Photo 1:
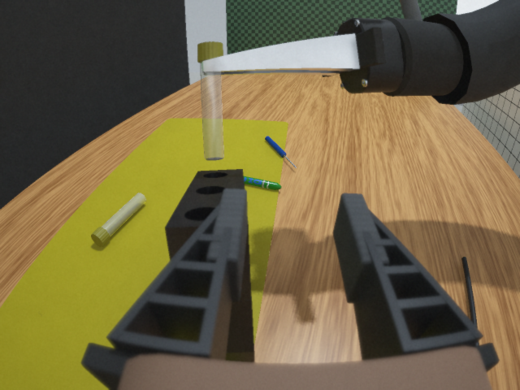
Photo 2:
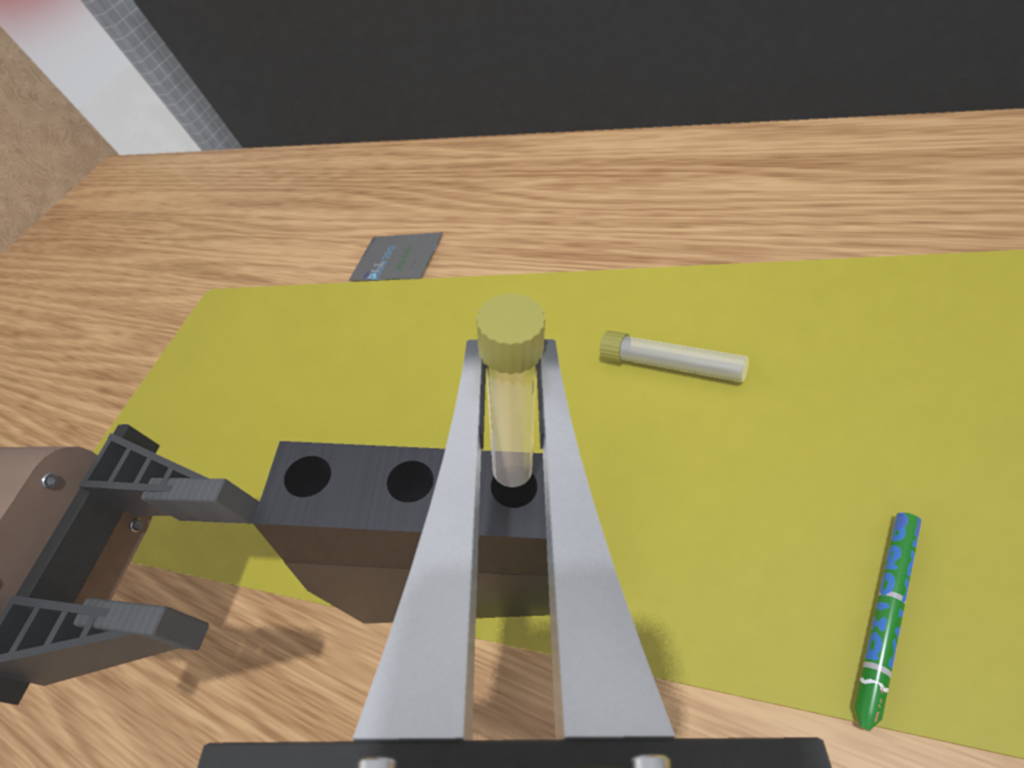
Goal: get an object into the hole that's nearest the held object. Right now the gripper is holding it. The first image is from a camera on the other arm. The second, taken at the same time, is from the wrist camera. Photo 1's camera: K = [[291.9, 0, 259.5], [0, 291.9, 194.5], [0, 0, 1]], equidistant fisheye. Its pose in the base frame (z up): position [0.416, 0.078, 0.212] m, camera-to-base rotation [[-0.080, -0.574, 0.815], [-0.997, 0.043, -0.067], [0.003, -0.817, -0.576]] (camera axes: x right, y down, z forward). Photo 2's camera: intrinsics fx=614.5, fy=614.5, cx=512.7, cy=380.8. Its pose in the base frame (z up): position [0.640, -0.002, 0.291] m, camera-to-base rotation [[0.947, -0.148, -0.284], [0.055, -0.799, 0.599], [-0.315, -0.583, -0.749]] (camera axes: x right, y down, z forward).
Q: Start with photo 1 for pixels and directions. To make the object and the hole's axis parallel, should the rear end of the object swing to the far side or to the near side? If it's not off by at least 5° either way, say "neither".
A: neither

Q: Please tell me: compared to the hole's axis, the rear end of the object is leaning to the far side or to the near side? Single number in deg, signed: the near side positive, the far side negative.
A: 0.1

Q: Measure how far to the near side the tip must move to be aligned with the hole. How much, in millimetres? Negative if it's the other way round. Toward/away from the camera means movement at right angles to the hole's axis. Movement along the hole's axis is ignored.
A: -0.5
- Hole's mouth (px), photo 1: [215, 175]
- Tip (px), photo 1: [214, 158]
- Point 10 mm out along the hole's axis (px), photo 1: [214, 159]
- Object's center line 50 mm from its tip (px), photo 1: [210, 79]
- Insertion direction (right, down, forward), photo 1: [0.02, 0.96, 0.29]
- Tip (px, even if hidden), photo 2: [512, 470]
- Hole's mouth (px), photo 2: [514, 486]
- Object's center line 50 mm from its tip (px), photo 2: [511, 376]
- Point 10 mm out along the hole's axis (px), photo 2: [514, 471]
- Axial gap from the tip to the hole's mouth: 10.6 mm
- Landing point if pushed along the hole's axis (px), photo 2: [512, 485]
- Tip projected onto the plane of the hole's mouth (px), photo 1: [215, 175]
